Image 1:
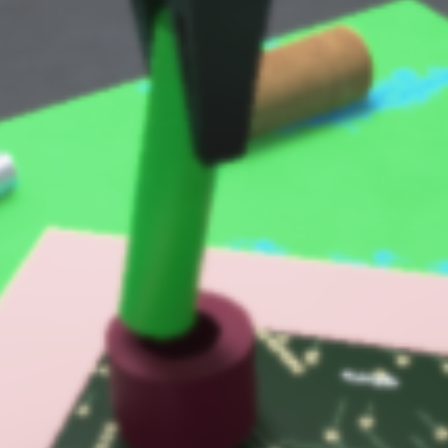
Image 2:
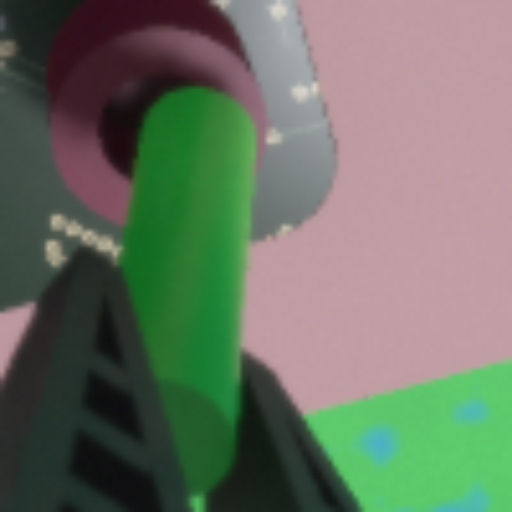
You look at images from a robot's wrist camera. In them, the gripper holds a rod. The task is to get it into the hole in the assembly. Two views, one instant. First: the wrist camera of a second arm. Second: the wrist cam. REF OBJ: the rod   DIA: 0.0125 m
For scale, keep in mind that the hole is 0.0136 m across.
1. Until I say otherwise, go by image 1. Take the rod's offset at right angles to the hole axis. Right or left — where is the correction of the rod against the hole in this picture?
Right

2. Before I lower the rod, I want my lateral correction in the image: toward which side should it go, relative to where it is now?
The right.

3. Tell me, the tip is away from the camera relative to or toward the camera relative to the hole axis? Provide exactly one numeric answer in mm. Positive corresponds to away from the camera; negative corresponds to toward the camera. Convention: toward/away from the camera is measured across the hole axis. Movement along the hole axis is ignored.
2

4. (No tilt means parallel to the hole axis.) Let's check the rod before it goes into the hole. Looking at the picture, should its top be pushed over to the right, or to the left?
Left

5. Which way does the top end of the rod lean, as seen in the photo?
Right

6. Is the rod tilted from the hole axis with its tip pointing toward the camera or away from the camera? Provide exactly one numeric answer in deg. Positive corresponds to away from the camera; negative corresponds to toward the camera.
1
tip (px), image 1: [155, 312]
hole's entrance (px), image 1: [179, 333]
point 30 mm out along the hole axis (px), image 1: [166, 173]
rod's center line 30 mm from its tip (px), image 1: [181, 152]
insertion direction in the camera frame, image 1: [0.06, 0.81, 0.58]
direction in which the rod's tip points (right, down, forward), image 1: [-0.14, 0.80, 0.58]
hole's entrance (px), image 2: [159, 130]
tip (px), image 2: [198, 138]
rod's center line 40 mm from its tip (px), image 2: [170, 359]
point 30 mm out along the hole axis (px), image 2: [186, 256]
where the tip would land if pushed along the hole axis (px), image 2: [195, 127]
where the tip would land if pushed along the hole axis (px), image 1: [157, 326]

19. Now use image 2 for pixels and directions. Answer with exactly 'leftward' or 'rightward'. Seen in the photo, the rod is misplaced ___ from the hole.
rightward

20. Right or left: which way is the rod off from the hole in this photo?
It's off to the right.
